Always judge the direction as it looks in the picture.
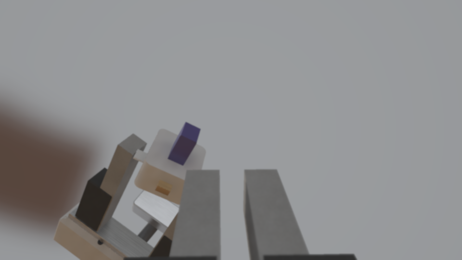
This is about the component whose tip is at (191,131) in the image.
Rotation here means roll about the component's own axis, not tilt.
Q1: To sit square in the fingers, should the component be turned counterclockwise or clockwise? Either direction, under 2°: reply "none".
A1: clockwise
